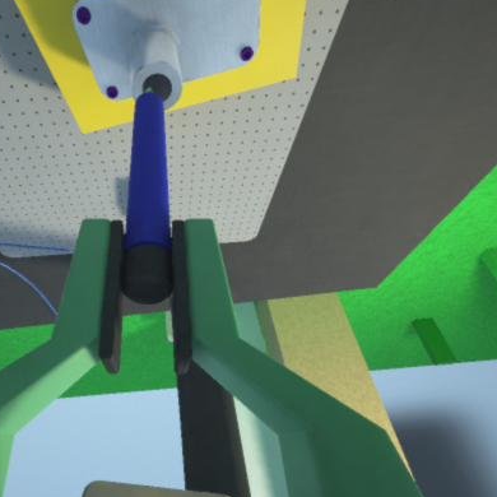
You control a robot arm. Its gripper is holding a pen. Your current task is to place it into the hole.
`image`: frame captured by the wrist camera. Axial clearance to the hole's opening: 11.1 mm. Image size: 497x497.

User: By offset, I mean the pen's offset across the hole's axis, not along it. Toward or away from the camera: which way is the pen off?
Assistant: Toward the camera
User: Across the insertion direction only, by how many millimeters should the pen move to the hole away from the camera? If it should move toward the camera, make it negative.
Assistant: +6.5 mm
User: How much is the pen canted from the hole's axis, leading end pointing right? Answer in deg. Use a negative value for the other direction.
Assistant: 2
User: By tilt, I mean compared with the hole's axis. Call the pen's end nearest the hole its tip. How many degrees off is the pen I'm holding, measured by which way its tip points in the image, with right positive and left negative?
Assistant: 2°
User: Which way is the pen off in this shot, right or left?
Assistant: It's off to the left.
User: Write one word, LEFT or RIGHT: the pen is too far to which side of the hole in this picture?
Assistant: LEFT
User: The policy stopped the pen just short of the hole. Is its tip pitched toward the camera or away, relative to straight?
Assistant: Its tip is pitched away from the camera.
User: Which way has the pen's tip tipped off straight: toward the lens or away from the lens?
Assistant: Away from the lens, by 7°.
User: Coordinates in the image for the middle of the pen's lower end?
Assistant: (149, 89)
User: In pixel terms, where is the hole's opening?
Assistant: (157, 89)
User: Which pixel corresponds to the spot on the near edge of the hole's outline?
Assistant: (155, 73)
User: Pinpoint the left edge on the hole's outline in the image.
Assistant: (142, 90)
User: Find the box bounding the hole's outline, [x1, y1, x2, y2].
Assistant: [142, 73, 172, 103]
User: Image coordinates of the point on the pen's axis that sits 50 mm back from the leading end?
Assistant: (148, 174)
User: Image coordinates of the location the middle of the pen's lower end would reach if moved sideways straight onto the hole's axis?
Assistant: (159, 105)
